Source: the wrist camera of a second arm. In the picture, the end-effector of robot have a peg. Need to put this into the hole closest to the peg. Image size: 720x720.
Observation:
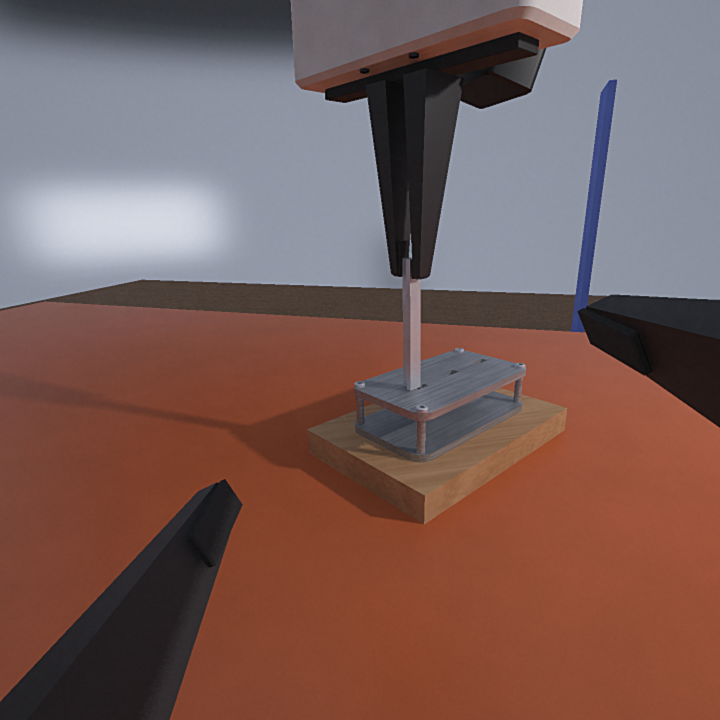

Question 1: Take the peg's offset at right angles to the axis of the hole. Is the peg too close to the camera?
Yes.
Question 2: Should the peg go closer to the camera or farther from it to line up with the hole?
Farther
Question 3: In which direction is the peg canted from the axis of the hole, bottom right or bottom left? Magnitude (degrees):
1° right
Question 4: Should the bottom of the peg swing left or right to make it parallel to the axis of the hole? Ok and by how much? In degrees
1° left
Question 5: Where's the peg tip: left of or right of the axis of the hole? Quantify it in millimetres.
4.7 mm left
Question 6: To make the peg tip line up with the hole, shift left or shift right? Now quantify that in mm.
4.7 mm right
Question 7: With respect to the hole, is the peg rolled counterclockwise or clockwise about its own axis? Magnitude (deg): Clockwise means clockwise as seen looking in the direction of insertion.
Hard to tell from this view: probably between 12° clockwise and 21° counterclockwise. A closer look or another angle would help.
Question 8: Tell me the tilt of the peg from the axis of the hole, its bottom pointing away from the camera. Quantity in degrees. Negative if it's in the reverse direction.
-1
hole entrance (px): x=417, y=385
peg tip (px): x=410, y=387
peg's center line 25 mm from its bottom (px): x=409, y=349
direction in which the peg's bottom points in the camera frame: [0.04, 0.95, 0.30]
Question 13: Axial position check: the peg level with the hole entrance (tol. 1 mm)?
yes
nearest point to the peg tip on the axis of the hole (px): x=417, y=384
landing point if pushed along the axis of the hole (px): x=410, y=387
